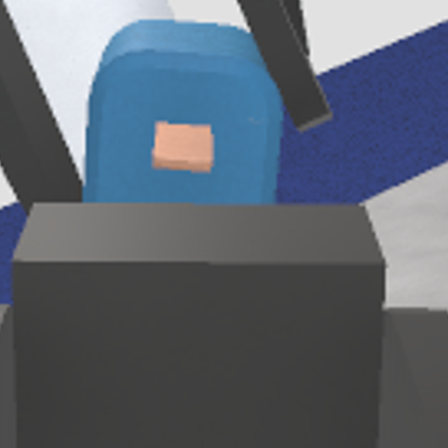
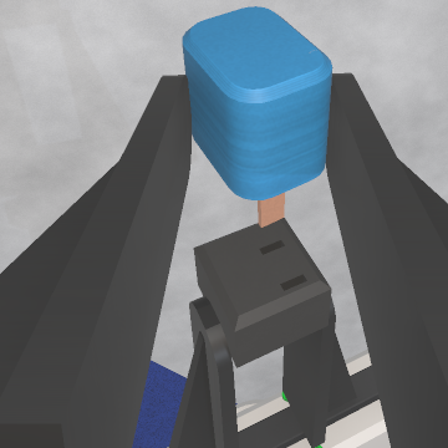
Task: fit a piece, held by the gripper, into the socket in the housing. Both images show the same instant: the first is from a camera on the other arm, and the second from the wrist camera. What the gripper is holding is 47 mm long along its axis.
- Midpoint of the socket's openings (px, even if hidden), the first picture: (256, 316)
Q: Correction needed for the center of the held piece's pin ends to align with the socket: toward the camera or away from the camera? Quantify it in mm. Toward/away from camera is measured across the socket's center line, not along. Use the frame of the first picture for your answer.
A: 1.0 mm away
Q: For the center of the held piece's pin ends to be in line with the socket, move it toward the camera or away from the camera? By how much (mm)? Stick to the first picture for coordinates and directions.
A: 1.0 mm away
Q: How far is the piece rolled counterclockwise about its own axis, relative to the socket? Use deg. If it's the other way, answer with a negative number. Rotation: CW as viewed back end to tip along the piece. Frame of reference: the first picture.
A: 4
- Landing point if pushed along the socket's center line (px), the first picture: (173, 307)
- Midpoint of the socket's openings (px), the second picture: (282, 264)
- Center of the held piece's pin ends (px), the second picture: (257, 203)
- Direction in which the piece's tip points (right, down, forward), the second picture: [0.03, 0.81, 0.59]
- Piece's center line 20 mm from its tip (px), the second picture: (256, 143)
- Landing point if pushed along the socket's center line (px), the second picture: (259, 277)
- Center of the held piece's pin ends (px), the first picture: (177, 221)
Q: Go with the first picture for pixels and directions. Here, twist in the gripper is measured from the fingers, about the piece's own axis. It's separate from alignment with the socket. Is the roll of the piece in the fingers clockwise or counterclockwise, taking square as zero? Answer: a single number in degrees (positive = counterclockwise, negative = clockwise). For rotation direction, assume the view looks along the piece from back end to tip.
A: 29
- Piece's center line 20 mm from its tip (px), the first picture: (180, 178)
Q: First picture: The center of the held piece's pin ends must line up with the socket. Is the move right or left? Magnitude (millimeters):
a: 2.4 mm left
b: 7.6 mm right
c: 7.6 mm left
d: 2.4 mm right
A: b
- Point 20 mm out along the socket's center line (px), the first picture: (250, 254)
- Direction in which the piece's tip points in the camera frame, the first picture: [0.00, 0.33, -0.95]
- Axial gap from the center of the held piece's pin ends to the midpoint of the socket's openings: 29.6 mm
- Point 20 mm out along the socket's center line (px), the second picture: (283, 216)
